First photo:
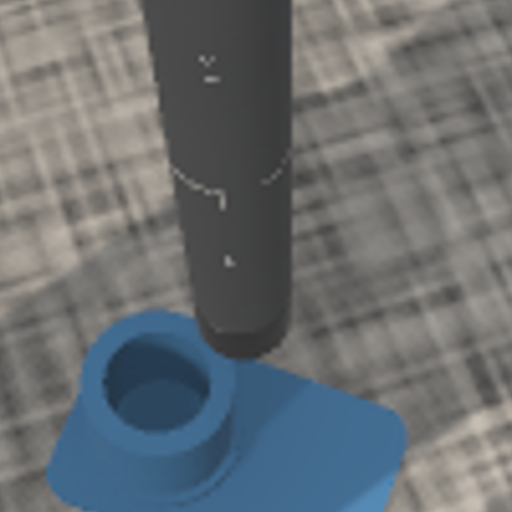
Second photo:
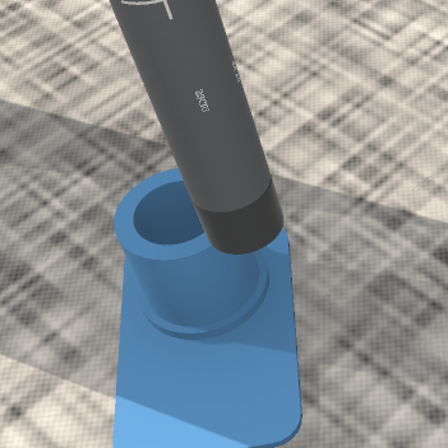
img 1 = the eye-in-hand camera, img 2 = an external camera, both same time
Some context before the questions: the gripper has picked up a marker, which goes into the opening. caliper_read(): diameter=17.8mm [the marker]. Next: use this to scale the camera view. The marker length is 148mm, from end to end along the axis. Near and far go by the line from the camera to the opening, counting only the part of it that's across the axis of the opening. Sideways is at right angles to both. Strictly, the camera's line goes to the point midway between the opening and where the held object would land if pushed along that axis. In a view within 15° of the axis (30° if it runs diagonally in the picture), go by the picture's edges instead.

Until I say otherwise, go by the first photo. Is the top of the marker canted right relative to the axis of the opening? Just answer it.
No
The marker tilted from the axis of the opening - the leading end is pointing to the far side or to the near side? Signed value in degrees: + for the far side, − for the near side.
1
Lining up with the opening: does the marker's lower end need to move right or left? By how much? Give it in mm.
Left, 16.3 mm
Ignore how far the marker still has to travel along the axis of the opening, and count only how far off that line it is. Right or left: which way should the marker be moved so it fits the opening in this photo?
left
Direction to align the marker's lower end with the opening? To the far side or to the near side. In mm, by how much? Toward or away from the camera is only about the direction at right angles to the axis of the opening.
Near side, 11.3 mm
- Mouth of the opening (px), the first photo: (157, 381)
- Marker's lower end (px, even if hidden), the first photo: (243, 317)
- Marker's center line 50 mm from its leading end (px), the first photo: (233, 195)
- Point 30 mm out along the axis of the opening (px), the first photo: (150, 317)
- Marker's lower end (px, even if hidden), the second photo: (246, 227)
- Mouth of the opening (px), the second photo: (176, 211)
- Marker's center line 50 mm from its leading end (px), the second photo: (182, 53)
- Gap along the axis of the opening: 3.1 mm
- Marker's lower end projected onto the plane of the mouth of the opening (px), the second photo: (249, 236)
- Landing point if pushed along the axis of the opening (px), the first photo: (243, 324)
